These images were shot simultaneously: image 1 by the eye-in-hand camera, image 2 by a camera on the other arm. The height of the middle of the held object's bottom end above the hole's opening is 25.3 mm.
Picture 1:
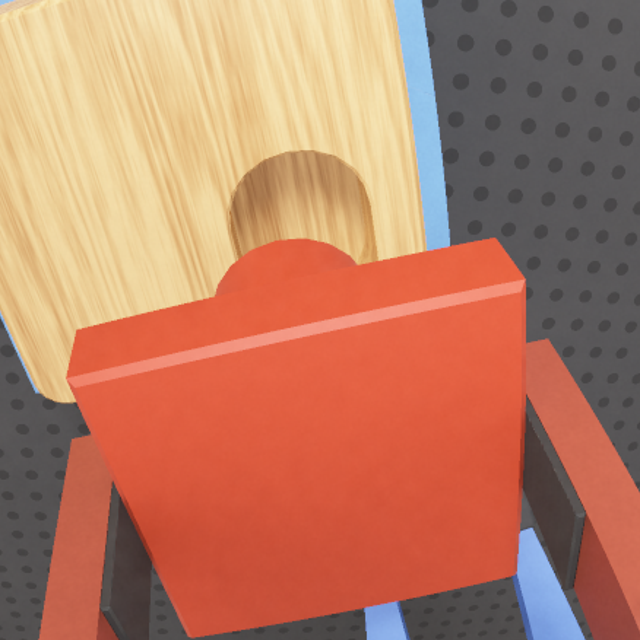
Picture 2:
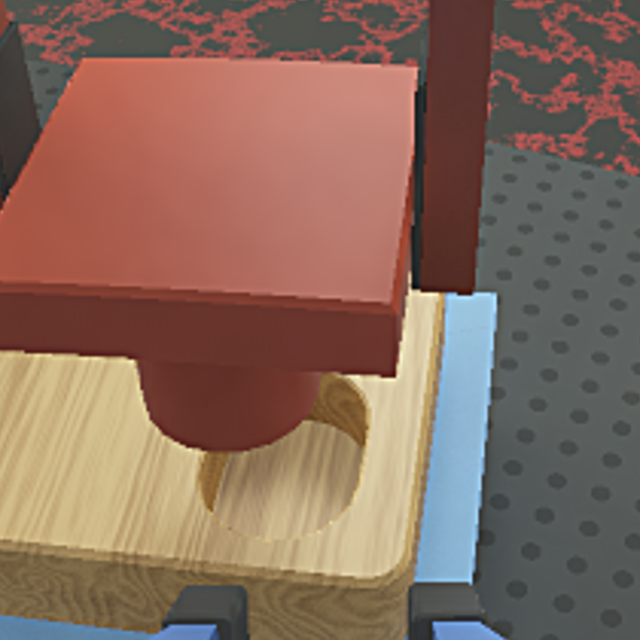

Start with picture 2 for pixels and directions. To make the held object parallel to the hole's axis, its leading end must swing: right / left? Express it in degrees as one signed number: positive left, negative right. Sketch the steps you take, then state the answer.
Leading end at (238, 363)
30 mm back along its center line: (221, 222)
If it were straight, that would be at (219, 222)
The difference has a component of 2.0 px right
At about 6.8 px/mm, that's 2.0 / 6.8 = 0.3 mm
Its rear end leans asin(0.3 / 30) = 1° that way, so its leading end points left
So: -1
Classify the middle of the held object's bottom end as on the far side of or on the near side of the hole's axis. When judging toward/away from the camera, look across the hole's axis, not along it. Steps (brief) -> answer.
Picture 2: leading end at (238, 363), hole at (284, 445)
Picture 1: leading end at (298, 335), hole at (306, 246)
Let g be the gap along the axis, d the offset away from picture 2's camera, and s the offset to the right in picture 2
s ≈ -6.3 mm
In picture 2 it looks 14.3 mm out along the axis: 0.65 g + 0.76 d + 0.02 s = 14.3
In picture 1 it looks 15.3 mm out along the axis: 0.47 g - 0.87 d - 0.19 s = 15.3
Solving: g = 25.2 mm, d = -2.6 mm
So: Near side
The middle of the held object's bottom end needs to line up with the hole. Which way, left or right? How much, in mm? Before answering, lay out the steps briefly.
Leading end at (238, 363), hole at (284, 445)
Gap along the axis ≈ 25.3 mm
Pushed straight in, it lands at (251, 461)
Its miss has a component of 34.4 px left
Scale that way ≈ 5.5 px/mm
Offset = 34.4 / 5.5 = 6.3 mm
So: Right, 6.3 mm
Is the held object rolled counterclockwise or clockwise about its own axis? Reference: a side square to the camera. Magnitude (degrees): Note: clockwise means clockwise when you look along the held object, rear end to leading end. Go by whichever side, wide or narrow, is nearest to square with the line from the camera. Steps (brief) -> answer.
Across its leading end, its midline runs from (162, 358) to (316, 369)
Square to the camera, that would run from (160, 373) to (316, 354)
So it's rolled about 16° clockwise
So: Clockwise, 16 degrees
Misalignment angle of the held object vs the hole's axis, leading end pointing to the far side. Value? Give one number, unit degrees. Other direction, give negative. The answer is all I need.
0
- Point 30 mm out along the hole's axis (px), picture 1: (327, 324)
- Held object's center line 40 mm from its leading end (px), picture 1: (330, 490)
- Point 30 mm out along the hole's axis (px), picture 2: (272, 327)
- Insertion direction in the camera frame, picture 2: [0.03, 0.60, 0.80]
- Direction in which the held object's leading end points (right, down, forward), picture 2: [0.03, 0.60, 0.80]
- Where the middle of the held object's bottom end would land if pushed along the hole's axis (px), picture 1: (285, 269)
